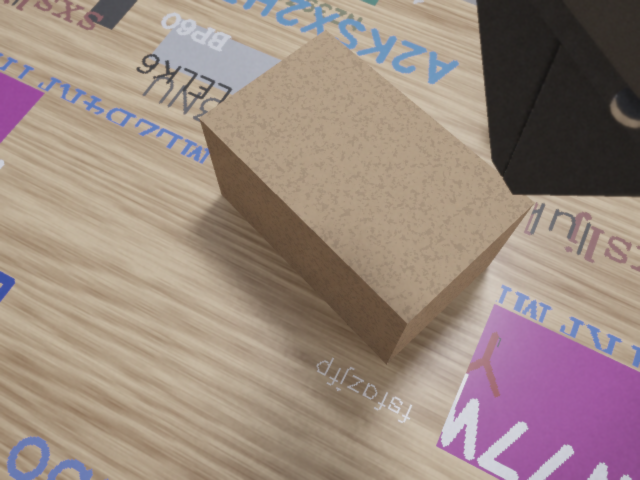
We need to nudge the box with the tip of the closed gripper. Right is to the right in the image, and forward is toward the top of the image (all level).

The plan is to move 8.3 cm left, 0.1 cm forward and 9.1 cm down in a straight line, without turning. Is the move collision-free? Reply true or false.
true
